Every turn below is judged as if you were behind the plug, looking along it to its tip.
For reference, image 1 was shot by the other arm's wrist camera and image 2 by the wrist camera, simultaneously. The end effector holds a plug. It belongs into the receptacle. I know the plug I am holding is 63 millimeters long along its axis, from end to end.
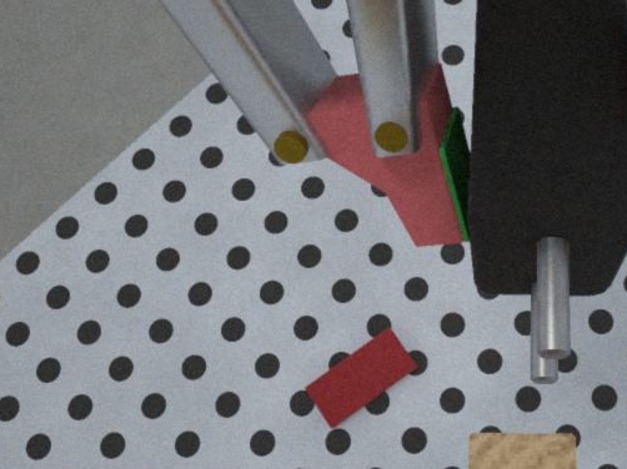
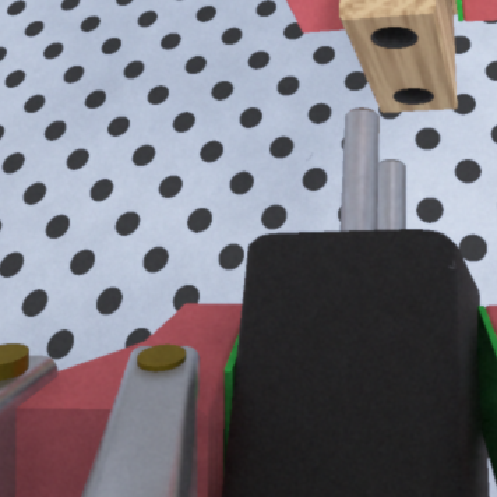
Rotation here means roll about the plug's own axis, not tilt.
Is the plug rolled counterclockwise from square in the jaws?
Yes
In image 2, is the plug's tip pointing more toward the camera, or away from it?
Away
